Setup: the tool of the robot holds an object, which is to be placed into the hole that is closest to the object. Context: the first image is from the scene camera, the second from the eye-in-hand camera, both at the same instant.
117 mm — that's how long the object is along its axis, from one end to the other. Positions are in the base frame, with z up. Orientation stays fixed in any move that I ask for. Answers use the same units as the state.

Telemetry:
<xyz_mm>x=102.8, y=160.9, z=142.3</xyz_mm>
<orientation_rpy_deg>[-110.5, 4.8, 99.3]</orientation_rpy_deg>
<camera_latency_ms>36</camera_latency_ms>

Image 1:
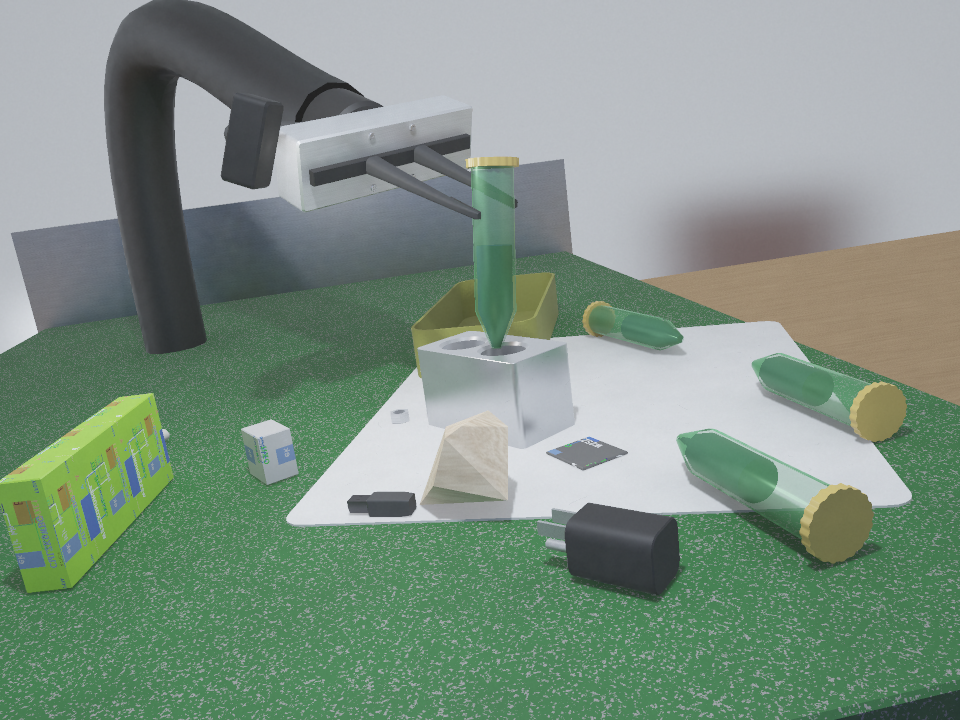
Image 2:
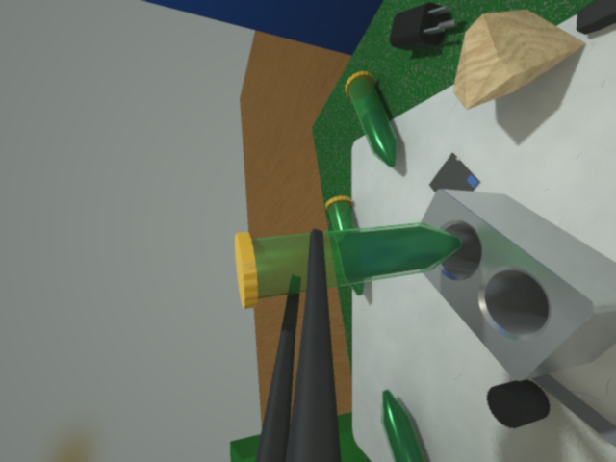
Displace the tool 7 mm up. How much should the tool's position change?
x=0.0, y=0.0, z=7.0
